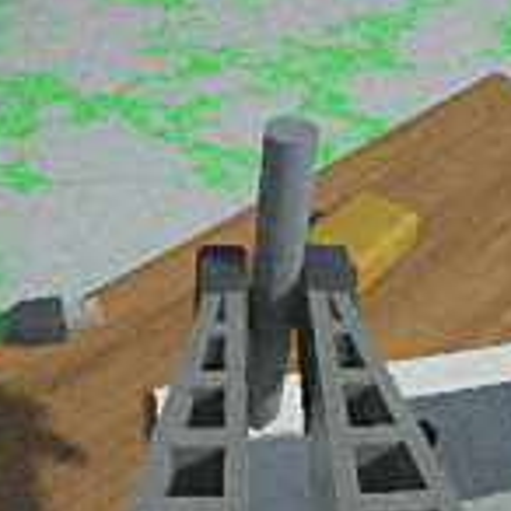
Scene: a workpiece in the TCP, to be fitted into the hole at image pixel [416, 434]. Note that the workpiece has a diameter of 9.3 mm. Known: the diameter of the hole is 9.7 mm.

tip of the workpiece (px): (257, 424)
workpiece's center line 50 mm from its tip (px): (278, 251)
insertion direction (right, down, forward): [0.01, 0.85, 0.53]
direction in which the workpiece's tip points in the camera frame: [-0.05, 0.85, 0.53]
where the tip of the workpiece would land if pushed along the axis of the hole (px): (256, 433)
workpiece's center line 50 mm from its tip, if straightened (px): (262, 251)
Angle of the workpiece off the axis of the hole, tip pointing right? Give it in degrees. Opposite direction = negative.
-3
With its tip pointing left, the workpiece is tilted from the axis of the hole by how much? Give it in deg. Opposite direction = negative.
3
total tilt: 3 degrees
